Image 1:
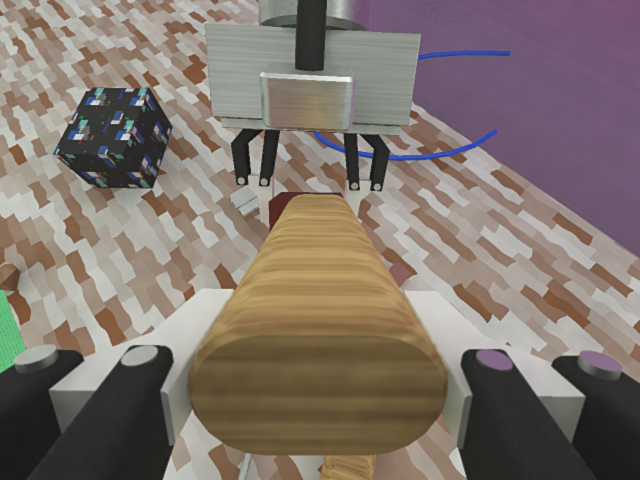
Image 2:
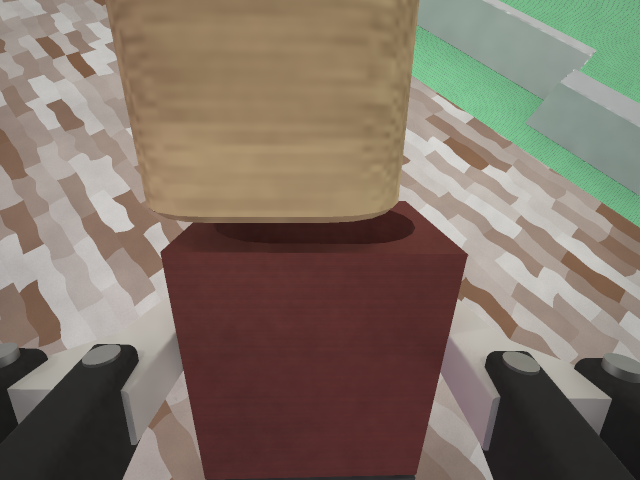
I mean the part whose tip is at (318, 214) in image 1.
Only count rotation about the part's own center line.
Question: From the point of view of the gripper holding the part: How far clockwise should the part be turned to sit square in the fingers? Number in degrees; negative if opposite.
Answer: 0
